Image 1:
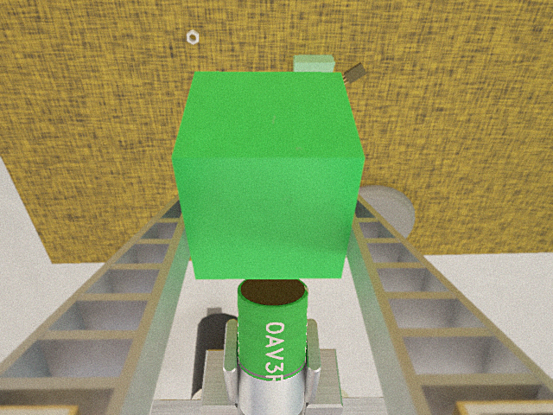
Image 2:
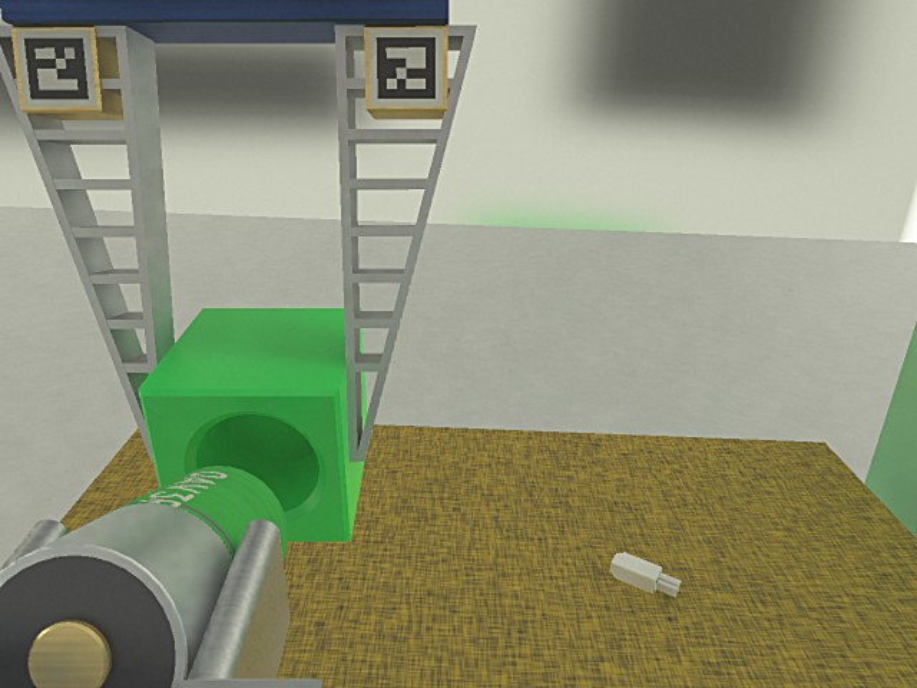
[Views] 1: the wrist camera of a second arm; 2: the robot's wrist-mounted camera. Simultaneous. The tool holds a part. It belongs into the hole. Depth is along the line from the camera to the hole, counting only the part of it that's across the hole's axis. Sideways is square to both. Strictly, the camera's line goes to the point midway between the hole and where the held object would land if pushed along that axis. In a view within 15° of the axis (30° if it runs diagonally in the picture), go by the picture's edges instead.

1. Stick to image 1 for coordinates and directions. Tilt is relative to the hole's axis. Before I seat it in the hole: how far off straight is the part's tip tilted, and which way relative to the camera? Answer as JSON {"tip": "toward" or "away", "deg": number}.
{"tip": "away", "deg": 26}
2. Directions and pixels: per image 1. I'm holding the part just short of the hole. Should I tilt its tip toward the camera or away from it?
Toward the camera.
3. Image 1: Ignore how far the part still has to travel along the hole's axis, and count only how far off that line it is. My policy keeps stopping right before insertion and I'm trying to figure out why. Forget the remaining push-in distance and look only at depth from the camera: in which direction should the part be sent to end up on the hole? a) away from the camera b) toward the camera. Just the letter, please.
a
